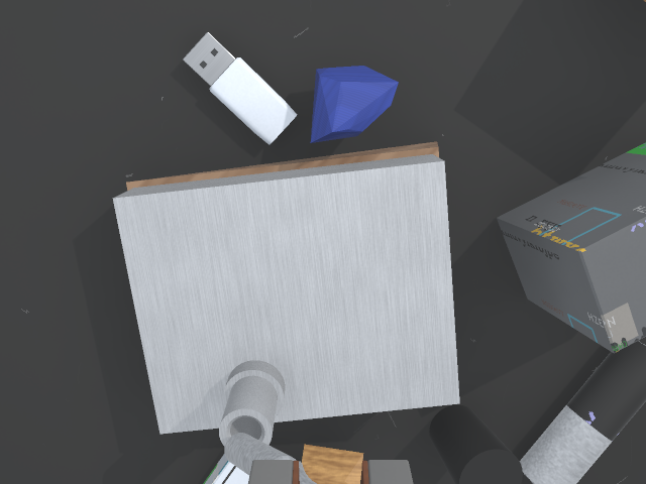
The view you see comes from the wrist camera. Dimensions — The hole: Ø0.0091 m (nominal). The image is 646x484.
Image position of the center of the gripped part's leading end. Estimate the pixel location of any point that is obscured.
[238, 448]
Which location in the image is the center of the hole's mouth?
[245, 432]
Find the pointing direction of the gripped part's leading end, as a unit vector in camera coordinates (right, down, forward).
[-0.43, 0.12, 0.89]
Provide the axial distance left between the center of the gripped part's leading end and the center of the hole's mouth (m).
0.0032 m
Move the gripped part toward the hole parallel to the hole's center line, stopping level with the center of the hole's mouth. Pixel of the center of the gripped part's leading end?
[240, 441]
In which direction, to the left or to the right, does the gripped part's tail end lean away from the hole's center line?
right
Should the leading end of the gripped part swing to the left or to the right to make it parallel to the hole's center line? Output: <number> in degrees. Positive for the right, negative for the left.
20.1
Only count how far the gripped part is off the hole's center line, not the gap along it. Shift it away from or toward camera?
Toward
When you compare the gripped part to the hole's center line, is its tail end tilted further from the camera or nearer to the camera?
nearer
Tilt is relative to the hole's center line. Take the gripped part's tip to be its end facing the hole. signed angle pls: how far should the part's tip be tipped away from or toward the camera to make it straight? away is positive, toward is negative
-27.1°
